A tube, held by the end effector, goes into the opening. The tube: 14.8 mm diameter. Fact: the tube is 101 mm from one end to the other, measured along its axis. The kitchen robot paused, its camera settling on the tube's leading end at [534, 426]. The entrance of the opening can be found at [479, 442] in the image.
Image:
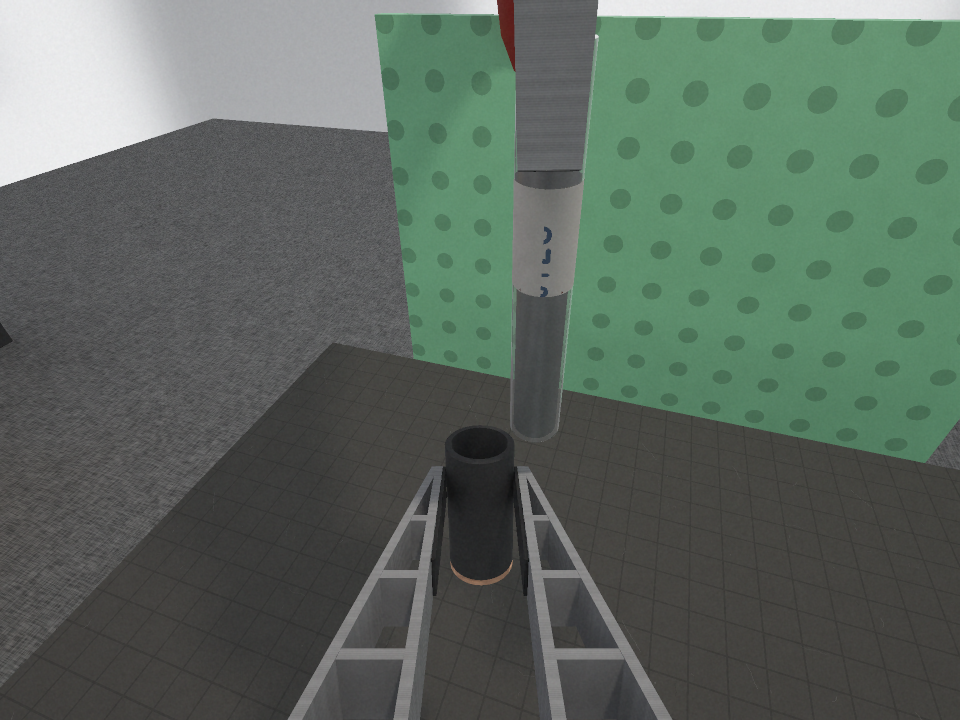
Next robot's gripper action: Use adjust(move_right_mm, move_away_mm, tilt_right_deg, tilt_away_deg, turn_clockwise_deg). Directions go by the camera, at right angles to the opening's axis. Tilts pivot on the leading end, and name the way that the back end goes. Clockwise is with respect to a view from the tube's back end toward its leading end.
adjust(-16.8, 1.0, 0, 15, 0)
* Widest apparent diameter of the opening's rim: 57 px
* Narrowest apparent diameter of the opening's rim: 31 px
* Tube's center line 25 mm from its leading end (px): [537, 362]
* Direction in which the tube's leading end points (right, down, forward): [0.02, 0.78, 0.63]
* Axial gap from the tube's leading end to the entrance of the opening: 6.9 mm
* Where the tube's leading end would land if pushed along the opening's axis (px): [533, 445]
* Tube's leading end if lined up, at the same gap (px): [479, 423]
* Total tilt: 15°
